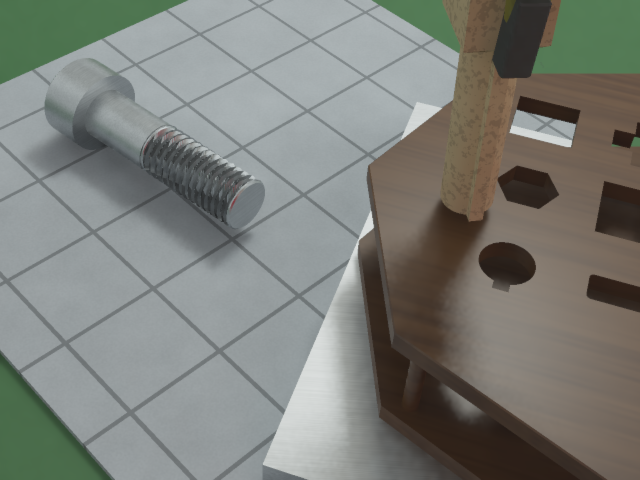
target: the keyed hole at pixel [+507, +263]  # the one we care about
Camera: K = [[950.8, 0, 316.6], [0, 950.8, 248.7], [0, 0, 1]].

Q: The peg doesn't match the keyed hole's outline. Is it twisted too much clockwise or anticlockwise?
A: anticlockwise
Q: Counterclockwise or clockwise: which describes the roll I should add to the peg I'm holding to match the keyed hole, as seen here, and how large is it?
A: Clockwise, 26.4°.
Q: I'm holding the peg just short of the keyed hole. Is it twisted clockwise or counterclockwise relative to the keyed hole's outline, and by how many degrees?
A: Counterclockwise, 26.4 degrees.
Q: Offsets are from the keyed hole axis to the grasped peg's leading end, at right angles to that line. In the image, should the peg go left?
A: No
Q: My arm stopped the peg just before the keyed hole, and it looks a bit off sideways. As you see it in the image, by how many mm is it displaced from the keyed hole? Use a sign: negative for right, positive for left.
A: +16.0 mm
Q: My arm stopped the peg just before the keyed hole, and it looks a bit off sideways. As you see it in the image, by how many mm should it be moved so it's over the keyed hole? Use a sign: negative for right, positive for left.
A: -16.0 mm
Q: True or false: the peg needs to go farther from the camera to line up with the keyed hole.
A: False
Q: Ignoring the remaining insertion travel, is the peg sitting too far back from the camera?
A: Yes.
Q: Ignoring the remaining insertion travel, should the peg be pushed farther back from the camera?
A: No.
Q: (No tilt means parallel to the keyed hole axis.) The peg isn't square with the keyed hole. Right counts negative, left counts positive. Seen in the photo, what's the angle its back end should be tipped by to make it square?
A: -2.7°
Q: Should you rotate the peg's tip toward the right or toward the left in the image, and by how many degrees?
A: Toward the left, 2.7°
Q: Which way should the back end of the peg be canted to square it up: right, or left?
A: It should be canted right.
